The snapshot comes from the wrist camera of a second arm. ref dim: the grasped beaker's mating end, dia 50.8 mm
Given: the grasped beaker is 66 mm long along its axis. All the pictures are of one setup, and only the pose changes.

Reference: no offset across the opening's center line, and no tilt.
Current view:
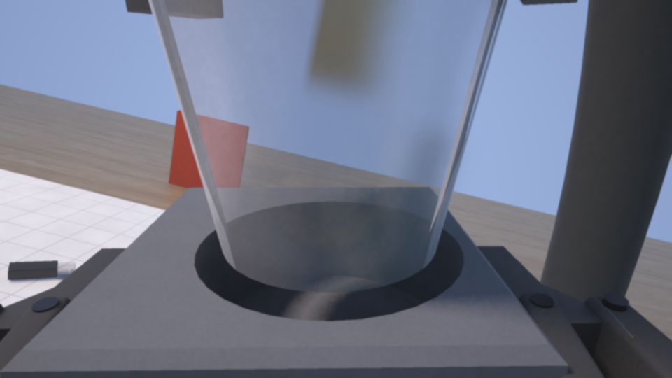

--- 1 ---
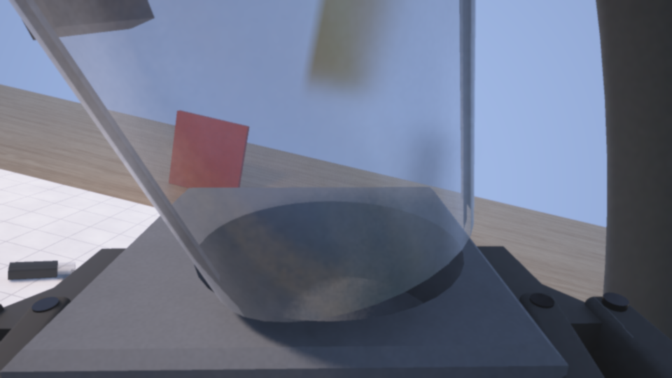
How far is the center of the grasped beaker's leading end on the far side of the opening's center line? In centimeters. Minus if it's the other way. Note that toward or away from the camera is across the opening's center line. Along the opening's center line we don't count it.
-1.8
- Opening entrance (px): (329, 243)
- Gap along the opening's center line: 1.0 cm

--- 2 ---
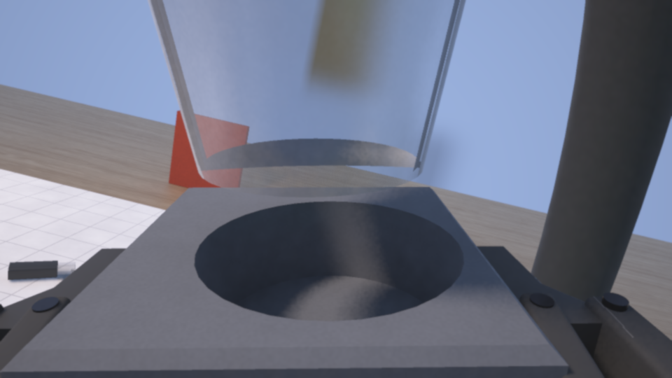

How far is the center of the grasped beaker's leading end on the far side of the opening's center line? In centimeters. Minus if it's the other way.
0.1
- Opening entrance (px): (329, 243)
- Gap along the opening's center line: 2.0 cm

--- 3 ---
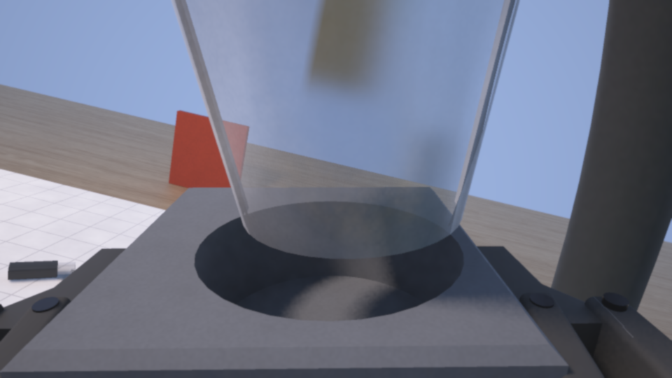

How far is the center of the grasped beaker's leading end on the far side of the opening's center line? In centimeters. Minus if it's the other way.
0.0
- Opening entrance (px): (329, 243)
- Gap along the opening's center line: 1.0 cm

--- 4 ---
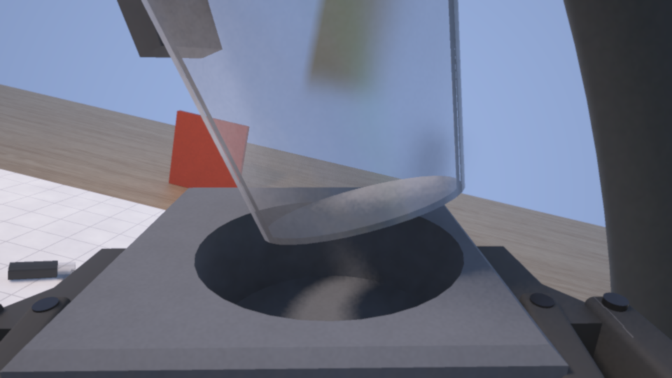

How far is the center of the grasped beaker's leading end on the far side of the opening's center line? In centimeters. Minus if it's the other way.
0.5
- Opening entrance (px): (329, 243)
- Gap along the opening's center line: 0.8 cm

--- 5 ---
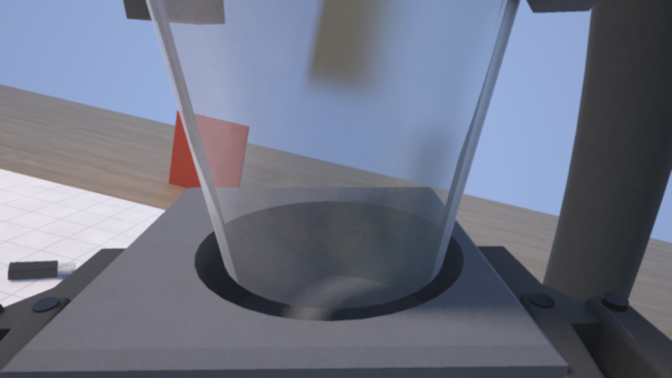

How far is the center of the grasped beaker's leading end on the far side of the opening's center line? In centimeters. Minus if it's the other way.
-0.3
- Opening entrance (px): (329, 243)
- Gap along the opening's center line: 0.0 cm

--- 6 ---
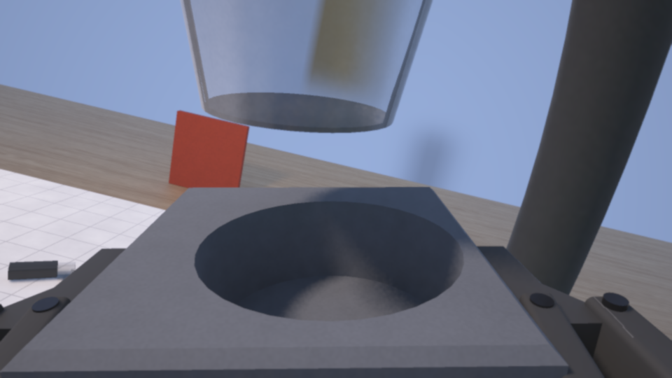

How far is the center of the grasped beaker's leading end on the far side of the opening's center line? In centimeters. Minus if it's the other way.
2.1
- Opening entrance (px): (329, 243)
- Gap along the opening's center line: 3.0 cm
